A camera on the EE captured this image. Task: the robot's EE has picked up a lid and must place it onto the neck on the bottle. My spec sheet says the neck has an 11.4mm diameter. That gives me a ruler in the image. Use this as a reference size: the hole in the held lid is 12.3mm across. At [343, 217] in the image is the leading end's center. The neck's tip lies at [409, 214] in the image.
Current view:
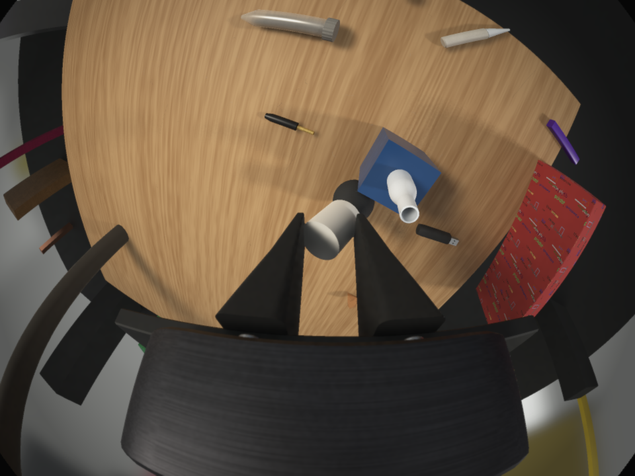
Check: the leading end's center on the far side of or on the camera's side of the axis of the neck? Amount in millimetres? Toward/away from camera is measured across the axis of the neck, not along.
camera's side, 17.1 mm
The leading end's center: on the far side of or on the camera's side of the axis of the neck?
camera's side
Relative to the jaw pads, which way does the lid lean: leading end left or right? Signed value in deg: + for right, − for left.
+30
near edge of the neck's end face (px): [409, 205]
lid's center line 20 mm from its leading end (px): [319, 241]
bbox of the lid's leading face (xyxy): [327, 199, 361, 234]
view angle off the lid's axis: 39°
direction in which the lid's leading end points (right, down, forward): [0.53, -0.51, 0.68]
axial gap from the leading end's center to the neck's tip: 28.8 mm
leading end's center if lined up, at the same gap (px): [417, 245]
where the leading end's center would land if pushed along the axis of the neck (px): [348, 191]
